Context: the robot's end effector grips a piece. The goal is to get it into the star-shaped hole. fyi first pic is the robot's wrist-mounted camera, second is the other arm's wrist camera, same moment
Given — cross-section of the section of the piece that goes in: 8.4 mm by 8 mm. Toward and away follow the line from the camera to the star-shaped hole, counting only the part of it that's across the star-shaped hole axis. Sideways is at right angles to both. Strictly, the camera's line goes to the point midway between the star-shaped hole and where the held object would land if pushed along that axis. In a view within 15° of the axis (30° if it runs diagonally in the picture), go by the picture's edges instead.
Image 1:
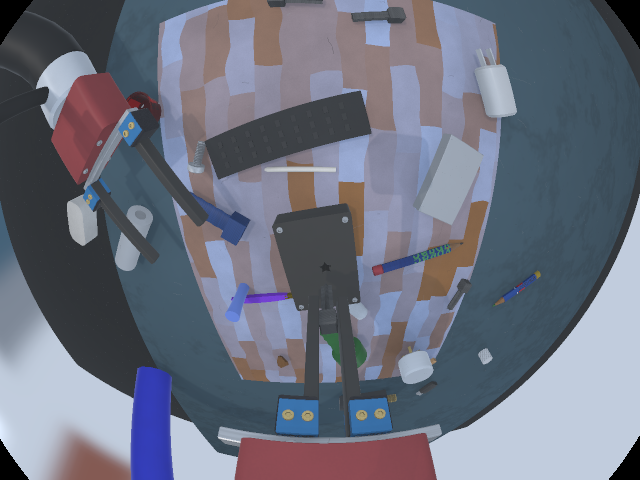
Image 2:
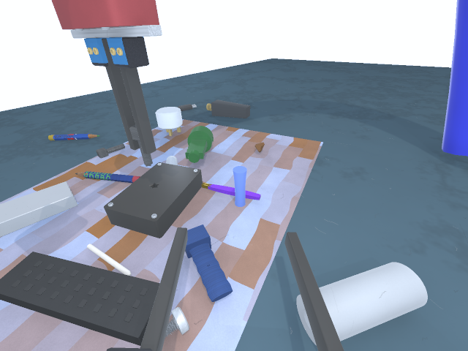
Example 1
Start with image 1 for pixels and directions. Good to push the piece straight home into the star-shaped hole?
Yes. It's lined up and straight, so push it straight in.
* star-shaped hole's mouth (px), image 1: (325, 267)
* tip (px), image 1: (326, 287)
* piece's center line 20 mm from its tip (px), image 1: (327, 305)
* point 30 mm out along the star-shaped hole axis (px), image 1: (326, 289)
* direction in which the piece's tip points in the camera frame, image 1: [-0.01, -0.46, 0.89]
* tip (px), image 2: (148, 164)
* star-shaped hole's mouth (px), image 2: (154, 185)
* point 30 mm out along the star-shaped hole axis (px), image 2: (148, 162)
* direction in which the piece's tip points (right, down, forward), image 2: [0.04, 0.83, 0.55]
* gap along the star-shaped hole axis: 26.9 mm
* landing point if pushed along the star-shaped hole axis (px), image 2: (154, 185)
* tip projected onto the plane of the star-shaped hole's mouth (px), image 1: (325, 267)
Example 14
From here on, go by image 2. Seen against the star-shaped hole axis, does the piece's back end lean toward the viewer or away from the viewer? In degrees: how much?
0°
